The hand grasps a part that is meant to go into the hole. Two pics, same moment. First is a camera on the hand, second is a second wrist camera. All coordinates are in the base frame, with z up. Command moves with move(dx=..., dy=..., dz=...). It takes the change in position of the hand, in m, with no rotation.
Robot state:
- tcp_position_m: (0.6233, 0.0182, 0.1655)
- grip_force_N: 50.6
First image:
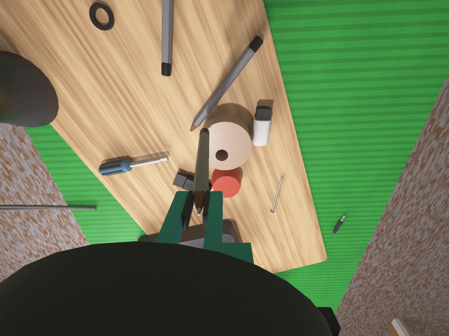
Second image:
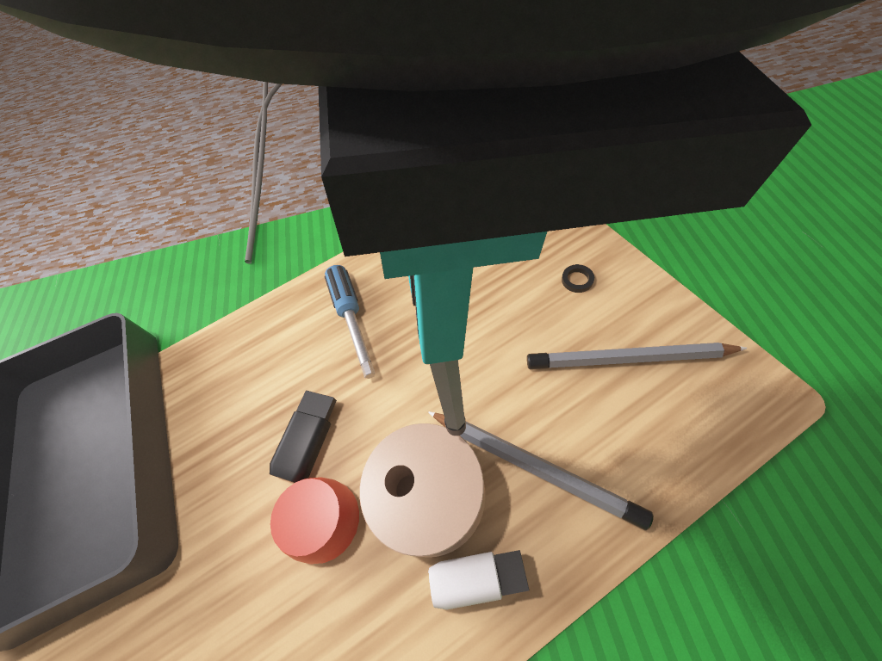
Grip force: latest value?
50.6 N
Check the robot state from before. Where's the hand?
(0.6233, 0.0182, 0.1655)
